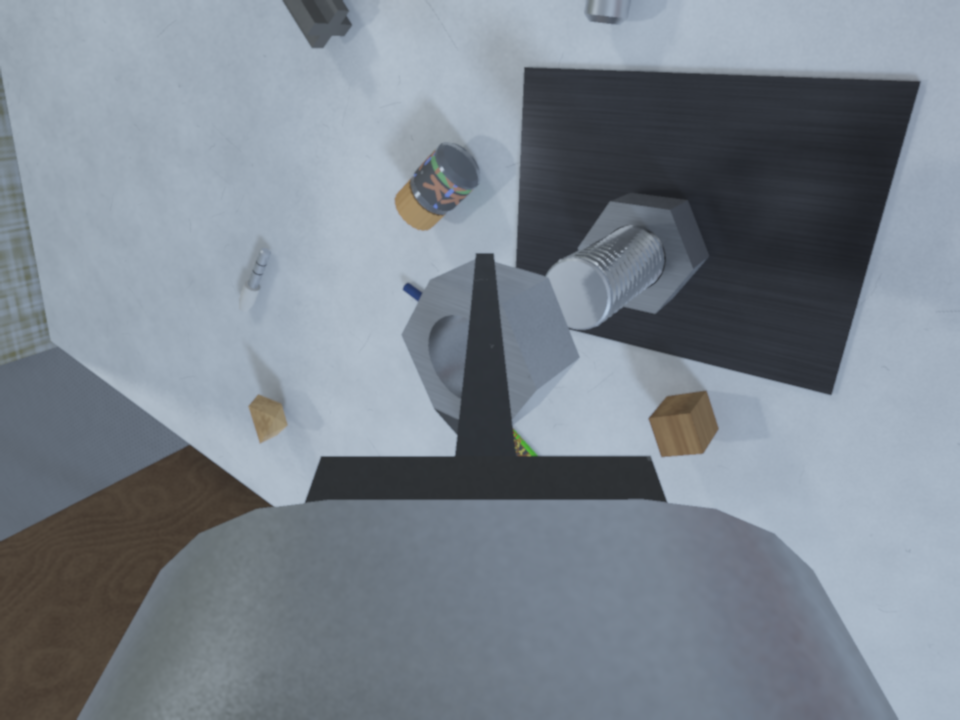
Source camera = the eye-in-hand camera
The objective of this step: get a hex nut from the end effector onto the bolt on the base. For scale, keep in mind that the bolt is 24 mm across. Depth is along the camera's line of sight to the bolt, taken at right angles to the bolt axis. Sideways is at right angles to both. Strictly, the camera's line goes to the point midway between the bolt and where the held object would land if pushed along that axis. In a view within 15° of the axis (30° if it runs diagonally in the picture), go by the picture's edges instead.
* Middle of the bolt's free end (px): [575, 295]
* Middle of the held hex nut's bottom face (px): [510, 331]
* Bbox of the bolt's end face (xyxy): [544, 260, 607, 328]
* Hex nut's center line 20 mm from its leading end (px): [465, 359]
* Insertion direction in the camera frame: [0.55, -0.35, 0.76]
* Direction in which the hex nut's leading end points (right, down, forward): [0.61, -0.39, 0.69]
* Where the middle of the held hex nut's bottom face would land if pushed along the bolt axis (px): [564, 298]
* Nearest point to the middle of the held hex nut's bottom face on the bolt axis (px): [522, 328]
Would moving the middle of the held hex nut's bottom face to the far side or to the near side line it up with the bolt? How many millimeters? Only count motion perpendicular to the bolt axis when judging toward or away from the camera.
Near side, 3.9 mm
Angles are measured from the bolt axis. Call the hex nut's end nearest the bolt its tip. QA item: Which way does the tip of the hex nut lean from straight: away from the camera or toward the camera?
The tip leans 6.0° toward the camera.
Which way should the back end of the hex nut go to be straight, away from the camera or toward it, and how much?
Toward the camera, 6.0 degrees.
